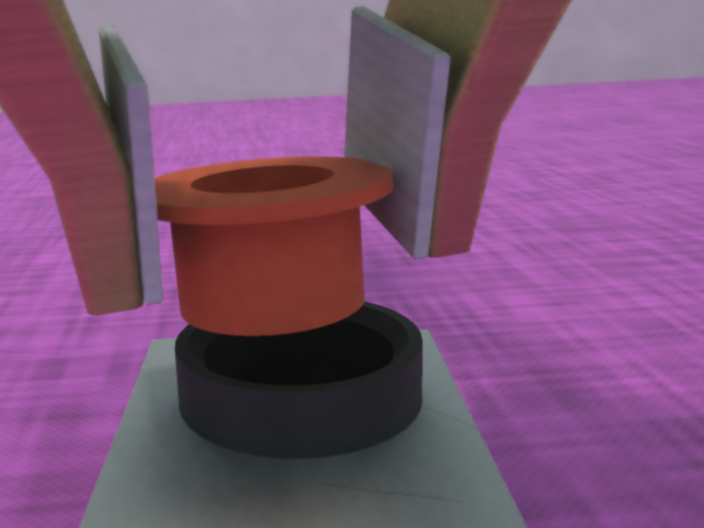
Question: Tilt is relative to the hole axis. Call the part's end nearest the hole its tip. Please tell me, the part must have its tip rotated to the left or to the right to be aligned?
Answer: To the left.
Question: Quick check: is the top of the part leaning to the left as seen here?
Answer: Yes.
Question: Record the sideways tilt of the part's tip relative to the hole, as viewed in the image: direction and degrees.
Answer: Right, 2°
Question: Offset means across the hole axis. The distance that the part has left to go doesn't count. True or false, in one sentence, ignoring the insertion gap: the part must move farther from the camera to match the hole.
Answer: False, it must not move farther from the camera.
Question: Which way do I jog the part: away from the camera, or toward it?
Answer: toward
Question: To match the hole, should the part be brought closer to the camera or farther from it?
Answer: Closer
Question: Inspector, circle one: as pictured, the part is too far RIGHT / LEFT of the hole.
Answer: Left
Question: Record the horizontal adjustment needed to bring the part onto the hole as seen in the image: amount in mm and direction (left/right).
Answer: 3 mm right
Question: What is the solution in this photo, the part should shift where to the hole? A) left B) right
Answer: B
